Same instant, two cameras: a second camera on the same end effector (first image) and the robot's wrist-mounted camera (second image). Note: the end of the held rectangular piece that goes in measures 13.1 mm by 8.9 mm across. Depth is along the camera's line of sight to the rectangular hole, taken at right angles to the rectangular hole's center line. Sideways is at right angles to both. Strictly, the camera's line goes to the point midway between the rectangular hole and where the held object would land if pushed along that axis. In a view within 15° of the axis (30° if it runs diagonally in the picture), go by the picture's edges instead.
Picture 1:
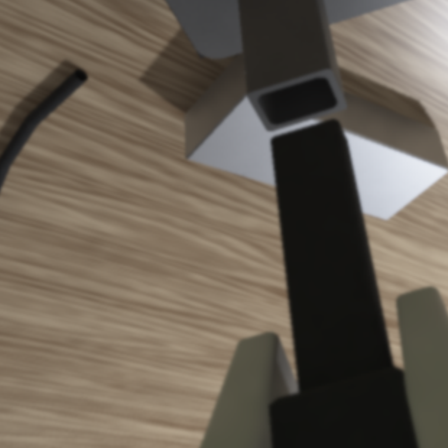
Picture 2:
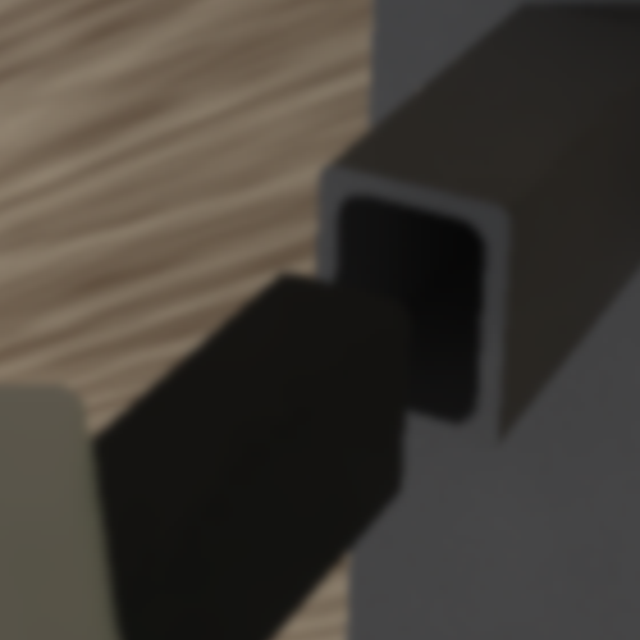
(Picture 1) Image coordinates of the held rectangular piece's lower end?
(309, 140)

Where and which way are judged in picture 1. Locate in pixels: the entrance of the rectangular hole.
(298, 101)

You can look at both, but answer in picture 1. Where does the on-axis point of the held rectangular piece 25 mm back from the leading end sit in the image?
(329, 263)

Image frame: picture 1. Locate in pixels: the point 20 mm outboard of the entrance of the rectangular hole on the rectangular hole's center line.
(311, 188)

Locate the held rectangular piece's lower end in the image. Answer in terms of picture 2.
(338, 382)

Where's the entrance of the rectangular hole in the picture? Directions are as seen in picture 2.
(406, 308)

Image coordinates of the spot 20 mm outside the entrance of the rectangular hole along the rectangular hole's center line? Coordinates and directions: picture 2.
(269, 448)

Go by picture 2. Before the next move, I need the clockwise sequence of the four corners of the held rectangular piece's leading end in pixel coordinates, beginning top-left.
(274, 264), (413, 301), (403, 503), (267, 459)

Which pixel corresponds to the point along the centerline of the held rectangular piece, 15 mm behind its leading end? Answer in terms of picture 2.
(226, 496)

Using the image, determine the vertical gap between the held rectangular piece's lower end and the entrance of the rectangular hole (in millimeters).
9.5

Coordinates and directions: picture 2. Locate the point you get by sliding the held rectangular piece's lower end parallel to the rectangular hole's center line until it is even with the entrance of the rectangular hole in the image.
(400, 319)

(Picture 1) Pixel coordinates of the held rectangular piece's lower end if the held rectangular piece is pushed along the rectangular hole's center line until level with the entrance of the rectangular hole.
(303, 101)

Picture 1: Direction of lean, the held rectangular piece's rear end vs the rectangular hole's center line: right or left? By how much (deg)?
0°

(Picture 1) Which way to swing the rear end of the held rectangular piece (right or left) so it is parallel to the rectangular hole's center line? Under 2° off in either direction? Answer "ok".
ok

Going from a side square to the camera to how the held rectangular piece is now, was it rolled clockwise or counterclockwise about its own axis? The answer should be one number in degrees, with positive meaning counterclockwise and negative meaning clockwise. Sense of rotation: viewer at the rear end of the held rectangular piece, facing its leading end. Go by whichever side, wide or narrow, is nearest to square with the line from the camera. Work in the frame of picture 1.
11

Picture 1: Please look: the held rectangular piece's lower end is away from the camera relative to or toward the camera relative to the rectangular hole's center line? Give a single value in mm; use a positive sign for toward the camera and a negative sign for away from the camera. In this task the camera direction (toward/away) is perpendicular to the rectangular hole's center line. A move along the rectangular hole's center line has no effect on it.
-0.2

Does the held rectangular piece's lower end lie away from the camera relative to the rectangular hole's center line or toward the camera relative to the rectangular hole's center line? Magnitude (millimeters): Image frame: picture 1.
0.2 mm away

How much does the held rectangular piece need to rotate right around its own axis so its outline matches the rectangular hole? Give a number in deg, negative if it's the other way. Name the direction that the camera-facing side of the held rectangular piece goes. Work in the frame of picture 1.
0

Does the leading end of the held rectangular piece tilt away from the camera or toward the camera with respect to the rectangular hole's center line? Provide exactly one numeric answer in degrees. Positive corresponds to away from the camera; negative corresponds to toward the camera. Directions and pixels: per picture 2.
0
